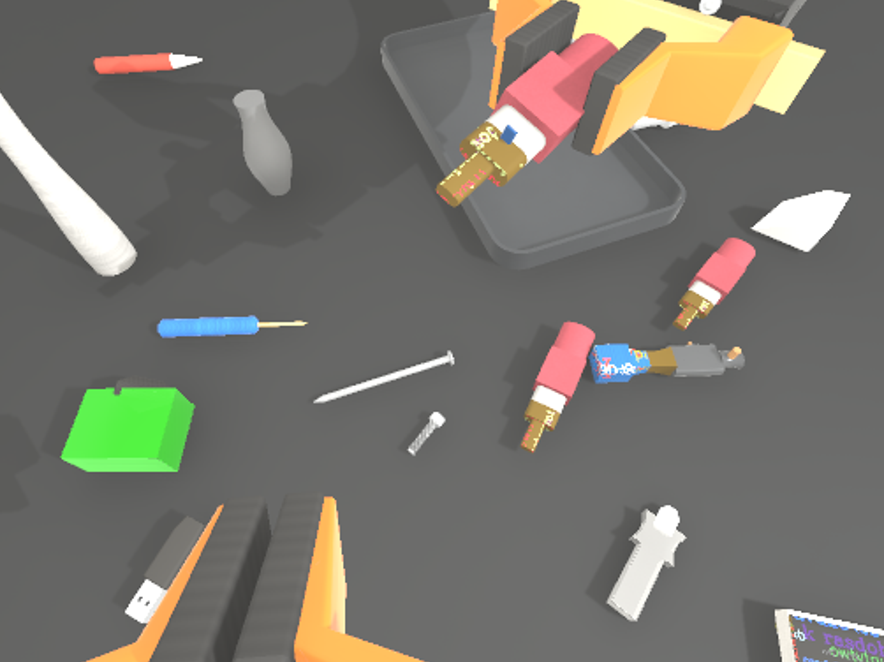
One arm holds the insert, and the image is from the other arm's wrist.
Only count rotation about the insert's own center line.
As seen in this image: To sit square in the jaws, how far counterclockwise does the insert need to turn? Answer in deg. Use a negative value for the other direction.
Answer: +20

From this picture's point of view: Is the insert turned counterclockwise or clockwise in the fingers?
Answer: Clockwise

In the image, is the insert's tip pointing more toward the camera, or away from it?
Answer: Toward
